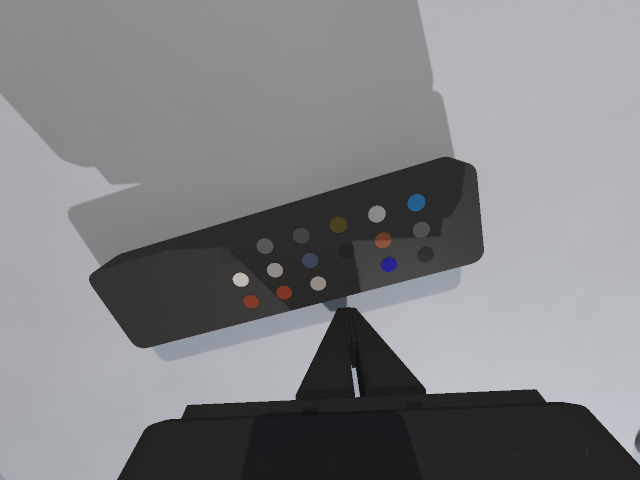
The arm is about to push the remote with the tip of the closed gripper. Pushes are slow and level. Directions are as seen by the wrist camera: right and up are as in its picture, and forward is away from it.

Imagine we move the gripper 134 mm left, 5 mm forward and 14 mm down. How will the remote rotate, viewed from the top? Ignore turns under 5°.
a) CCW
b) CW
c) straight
c

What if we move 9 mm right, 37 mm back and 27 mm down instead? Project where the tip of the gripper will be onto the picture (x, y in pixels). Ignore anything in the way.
(378, 414)
